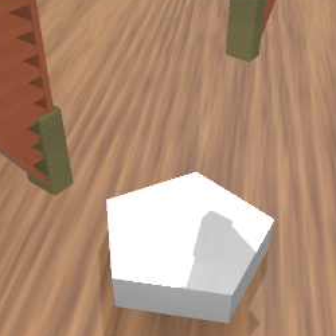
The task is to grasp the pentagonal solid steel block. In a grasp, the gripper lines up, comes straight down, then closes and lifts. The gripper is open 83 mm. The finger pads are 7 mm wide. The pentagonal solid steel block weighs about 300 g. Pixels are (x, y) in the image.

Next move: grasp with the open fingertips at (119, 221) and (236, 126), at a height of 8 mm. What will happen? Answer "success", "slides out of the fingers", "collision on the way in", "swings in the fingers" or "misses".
collision on the way in
